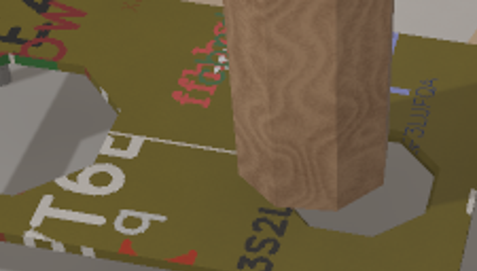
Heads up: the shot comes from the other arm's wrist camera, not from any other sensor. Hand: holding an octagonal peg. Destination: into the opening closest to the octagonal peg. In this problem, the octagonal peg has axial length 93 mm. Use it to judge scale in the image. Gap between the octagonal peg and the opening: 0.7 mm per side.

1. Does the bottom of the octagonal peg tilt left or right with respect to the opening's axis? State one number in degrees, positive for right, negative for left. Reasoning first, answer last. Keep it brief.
Bottom at (314, 158)
30 mm back along its center line: (311, 36)
If it were straight, that would be at (313, 35)
The difference has a component of 1.5 px left
At about 5.16 px/mm, that's 1.5 / 5.16 = 0.3 mm
Its rear end leans asin(0.3 / 30) = 1° that way, so its bottom points right
Final answer: +1

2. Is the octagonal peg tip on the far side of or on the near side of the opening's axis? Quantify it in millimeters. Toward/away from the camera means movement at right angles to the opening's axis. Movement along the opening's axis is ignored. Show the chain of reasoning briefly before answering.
Bottom at (314, 158), opening at (357, 177)
Gap along the axis ≈ 3.9 mm
Pushed straight in, it lands at (314, 173)
Its miss has a component of 3.2 px to the far side
Scale that way ≈ 3.12 px/mm
Offset = 3.2 / 3.12 = 1.0 mm
Final answer: 1.0 mm to the far side
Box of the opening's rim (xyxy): [279, 126, 433, 231]
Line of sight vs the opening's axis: 49 degrees
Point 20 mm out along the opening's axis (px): (359, 100)
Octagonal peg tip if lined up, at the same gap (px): (357, 162)
